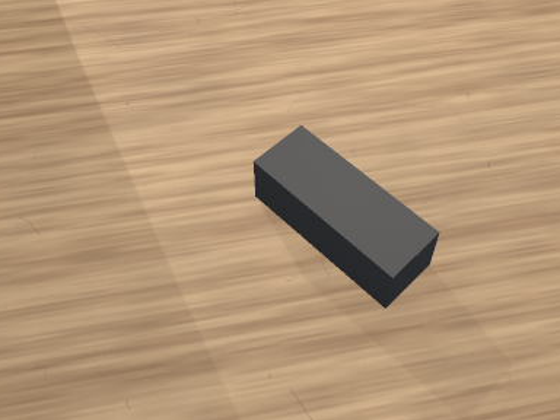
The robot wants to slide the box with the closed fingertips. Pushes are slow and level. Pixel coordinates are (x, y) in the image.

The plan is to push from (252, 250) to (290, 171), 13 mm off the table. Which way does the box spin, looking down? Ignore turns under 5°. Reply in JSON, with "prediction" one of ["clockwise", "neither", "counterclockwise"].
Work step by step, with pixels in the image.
In the image, it goes mostly up.
The center of mass is at (341, 213).
The push's line passes left of the center of mass.
Pushing up, left of the center of mass, turns it clockwise.
Answer: {"prediction": "clockwise"}
